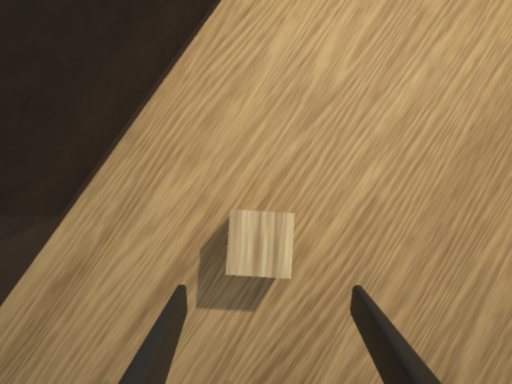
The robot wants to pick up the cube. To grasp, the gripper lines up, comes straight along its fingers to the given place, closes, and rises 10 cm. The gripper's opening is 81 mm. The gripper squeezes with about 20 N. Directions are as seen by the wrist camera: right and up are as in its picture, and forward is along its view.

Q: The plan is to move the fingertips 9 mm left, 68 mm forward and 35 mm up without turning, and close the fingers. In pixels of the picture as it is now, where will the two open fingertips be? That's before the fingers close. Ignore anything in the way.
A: [197, 216] and [309, 217]

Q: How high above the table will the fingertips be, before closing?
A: 54 mm

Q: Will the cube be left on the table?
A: Yes
